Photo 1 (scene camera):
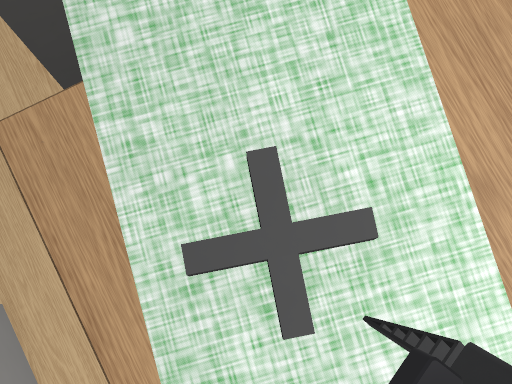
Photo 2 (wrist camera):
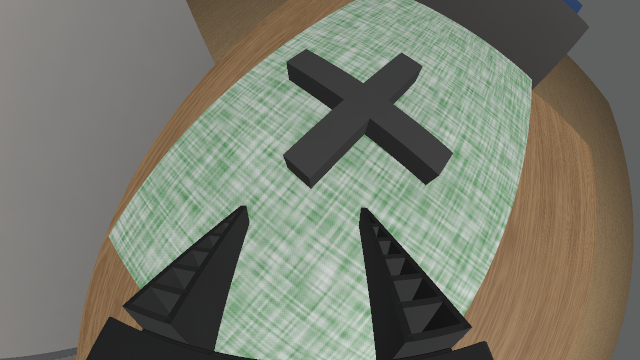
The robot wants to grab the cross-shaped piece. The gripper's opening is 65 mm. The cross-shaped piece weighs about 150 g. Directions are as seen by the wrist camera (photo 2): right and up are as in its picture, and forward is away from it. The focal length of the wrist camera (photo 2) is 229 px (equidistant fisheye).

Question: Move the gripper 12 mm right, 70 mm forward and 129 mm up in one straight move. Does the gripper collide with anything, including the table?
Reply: Yes
